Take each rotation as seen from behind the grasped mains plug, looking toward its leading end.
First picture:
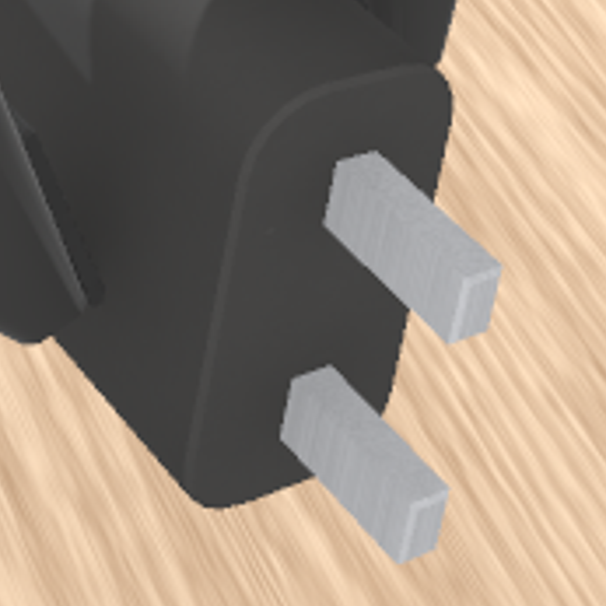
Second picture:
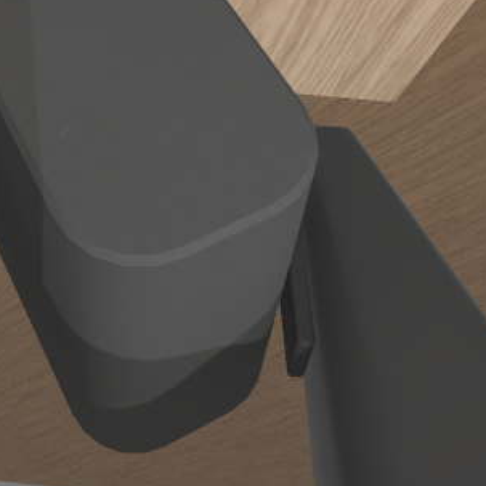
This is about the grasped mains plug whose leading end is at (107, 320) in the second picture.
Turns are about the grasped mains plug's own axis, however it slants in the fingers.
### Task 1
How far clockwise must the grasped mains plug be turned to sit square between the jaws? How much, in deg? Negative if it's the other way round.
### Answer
27
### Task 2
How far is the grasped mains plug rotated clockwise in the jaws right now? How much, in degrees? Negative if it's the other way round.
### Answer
-27
